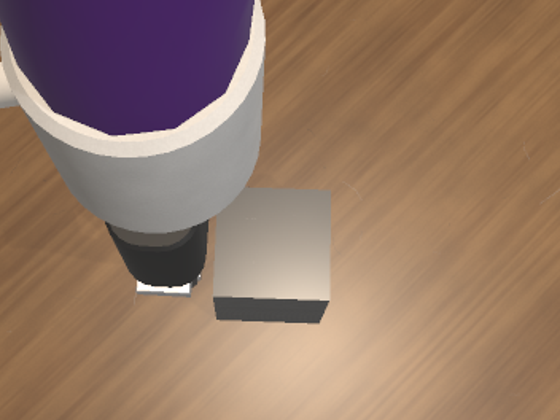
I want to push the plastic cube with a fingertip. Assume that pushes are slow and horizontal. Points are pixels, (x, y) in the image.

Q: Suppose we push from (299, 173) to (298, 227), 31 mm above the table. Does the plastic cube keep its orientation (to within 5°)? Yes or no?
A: No
